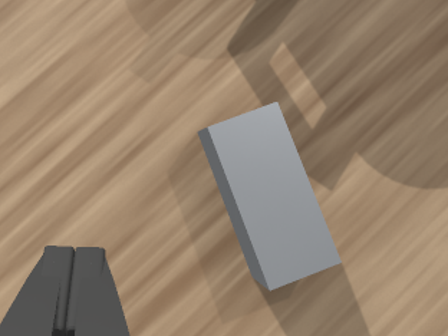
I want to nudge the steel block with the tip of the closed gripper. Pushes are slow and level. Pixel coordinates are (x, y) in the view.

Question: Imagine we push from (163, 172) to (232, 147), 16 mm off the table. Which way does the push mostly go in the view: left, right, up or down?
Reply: right

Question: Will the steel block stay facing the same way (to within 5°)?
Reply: No
